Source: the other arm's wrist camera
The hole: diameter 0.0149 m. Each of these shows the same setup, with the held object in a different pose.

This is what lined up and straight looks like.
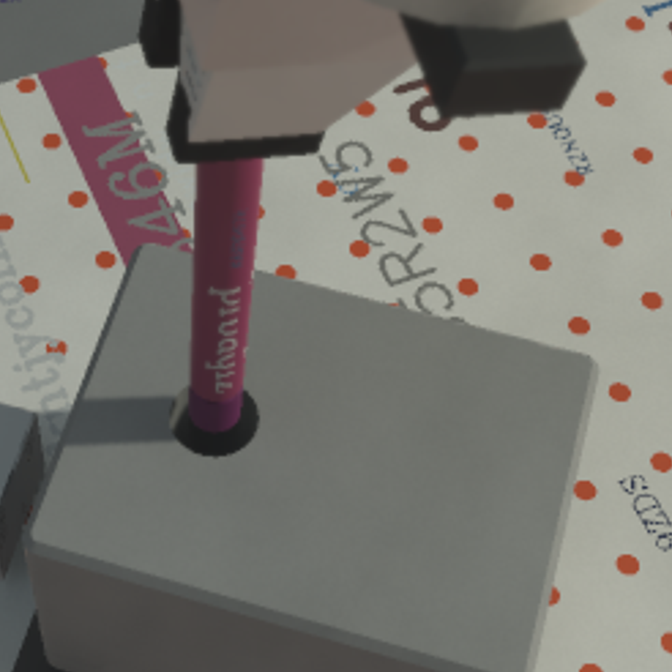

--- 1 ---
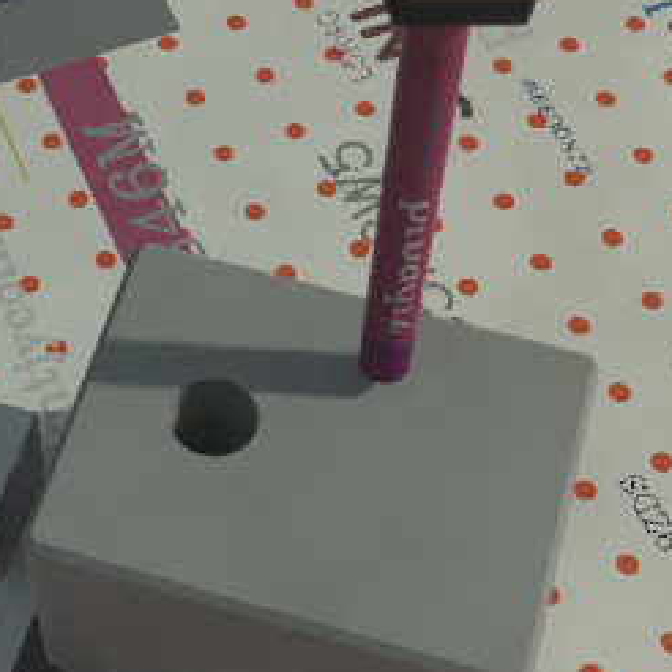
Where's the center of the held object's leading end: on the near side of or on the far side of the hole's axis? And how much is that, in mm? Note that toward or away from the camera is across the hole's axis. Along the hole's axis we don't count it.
far side, 13 mm

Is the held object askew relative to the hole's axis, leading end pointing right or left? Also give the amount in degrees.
right, 3°
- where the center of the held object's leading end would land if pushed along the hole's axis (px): (381, 375)

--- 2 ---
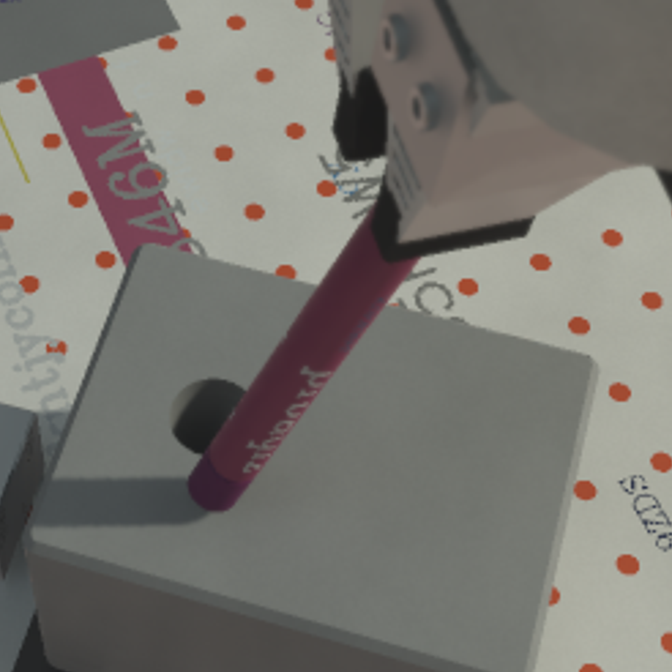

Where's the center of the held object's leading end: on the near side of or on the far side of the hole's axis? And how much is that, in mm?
near side, 15 mm

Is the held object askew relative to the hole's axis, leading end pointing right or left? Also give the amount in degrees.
left, 18°
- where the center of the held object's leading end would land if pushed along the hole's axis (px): (210, 499)
